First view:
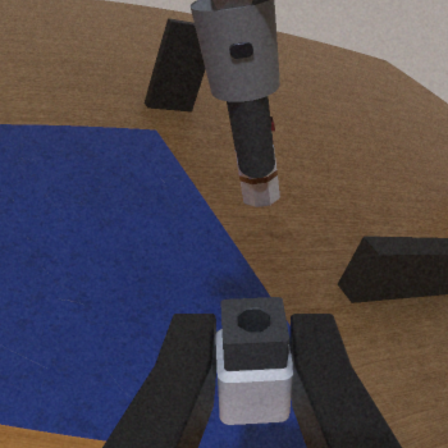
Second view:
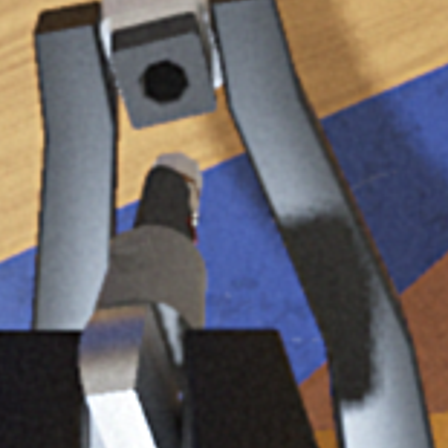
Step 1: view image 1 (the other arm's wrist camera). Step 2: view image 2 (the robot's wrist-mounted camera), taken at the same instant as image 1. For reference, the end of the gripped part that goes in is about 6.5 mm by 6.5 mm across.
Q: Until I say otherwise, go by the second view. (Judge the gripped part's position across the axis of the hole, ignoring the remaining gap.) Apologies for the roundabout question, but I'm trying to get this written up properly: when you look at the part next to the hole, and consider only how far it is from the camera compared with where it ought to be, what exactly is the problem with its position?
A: It's too close to the camera
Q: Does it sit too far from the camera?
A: No.
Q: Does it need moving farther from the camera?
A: Yes.
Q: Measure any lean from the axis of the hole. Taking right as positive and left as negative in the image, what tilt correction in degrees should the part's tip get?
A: -7°
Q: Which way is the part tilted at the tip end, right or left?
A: Right
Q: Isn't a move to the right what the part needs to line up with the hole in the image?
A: No
